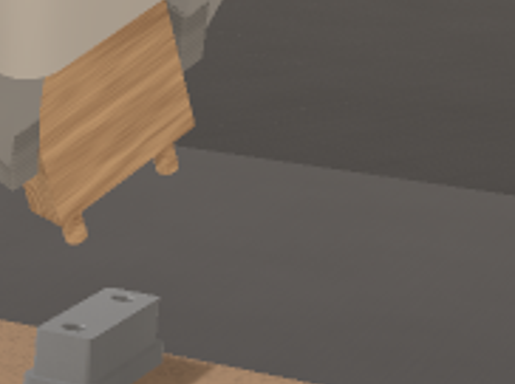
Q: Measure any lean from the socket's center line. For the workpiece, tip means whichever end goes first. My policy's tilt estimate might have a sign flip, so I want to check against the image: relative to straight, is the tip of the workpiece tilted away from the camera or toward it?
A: The tip is tilted away from the camera.

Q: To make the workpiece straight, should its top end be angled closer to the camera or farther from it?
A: It should be angled farther from the camera.

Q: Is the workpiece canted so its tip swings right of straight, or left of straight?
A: Right

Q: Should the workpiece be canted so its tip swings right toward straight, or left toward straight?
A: Left

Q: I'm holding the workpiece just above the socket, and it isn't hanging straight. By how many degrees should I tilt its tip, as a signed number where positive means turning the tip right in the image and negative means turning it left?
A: -15°

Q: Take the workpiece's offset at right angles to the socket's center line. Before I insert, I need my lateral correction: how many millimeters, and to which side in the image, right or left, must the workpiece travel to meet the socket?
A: 3.1 mm, left

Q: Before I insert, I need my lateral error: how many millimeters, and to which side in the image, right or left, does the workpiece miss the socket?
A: 3.1 mm, right

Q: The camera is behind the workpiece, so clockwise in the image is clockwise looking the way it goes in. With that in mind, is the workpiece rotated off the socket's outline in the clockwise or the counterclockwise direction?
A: It's rotated off in the clockwise direction.

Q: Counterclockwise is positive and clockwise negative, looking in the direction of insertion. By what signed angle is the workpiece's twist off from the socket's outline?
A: -25°

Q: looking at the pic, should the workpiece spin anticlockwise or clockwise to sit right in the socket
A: anticlockwise
